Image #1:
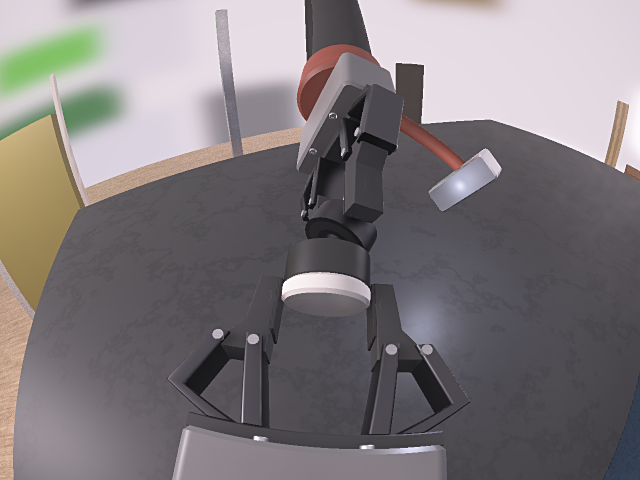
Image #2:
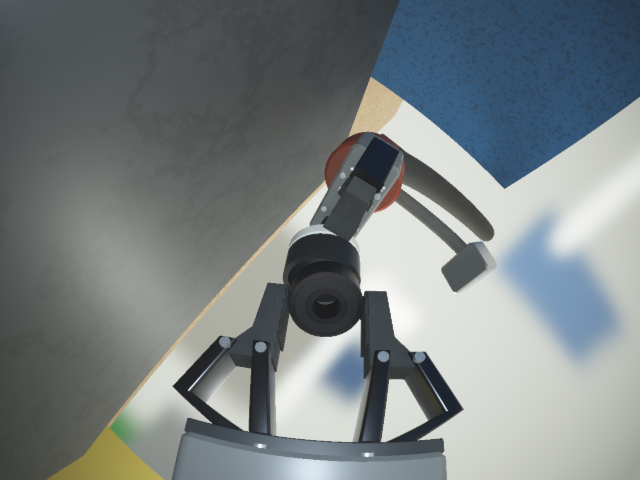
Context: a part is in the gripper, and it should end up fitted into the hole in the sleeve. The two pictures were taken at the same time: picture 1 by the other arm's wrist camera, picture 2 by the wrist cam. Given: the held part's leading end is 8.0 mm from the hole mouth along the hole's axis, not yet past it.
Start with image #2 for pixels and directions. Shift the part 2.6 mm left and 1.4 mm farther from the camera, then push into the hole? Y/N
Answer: No. Tilt the part's rear end 3.1° left and 26.5° farther from the camera, pivoting on its leading end. Then make that move, and guide it straight in.
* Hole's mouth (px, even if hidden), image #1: (328, 259)
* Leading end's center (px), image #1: (334, 243)
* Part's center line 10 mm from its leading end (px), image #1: (343, 230)
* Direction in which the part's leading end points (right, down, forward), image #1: [-0.50, 0.69, -0.52]
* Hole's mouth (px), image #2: (321, 282)
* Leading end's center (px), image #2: (325, 292)
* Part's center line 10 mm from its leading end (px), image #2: (326, 302)
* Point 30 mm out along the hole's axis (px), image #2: (316, 331)
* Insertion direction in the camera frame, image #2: [0.08, -0.66, 0.74]
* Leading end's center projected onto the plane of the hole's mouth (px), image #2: (326, 281)
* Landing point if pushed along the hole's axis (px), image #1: (333, 257)

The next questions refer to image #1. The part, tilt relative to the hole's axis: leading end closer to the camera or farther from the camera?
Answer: Closer

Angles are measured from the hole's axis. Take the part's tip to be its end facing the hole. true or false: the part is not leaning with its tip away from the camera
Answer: true
